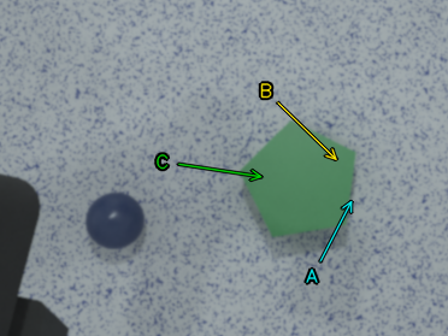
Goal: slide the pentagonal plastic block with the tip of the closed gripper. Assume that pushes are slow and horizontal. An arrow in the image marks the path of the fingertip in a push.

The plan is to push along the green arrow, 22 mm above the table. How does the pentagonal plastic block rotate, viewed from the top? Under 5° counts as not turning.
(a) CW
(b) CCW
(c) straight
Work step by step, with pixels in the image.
The push goes from [178, 164] to [260, 176].
In the image, it goes mostly right.
The center of mass is at [301, 182].
The push's line passes through the center of mass.
Pushing right, through the center of mass, slides it with almost no turn.
Answer: c
